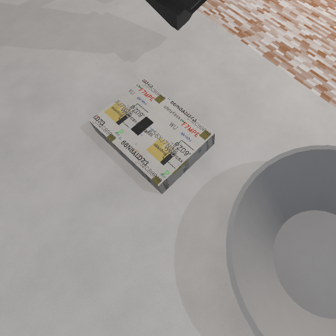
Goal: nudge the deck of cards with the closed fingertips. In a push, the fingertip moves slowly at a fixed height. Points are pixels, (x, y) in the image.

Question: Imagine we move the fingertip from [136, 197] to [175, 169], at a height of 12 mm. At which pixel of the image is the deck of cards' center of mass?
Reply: [152, 132]

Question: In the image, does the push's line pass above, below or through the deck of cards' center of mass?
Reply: Below it

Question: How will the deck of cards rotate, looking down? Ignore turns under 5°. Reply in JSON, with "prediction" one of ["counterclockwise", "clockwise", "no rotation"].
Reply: {"prediction": "counterclockwise"}
